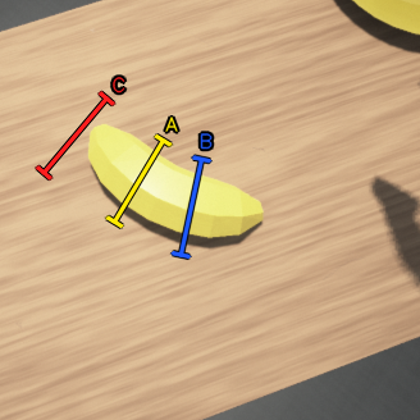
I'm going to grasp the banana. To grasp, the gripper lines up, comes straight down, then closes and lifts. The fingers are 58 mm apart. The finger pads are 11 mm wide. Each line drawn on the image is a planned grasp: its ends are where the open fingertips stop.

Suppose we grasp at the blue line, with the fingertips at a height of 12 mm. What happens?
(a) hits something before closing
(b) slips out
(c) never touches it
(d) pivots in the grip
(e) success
e
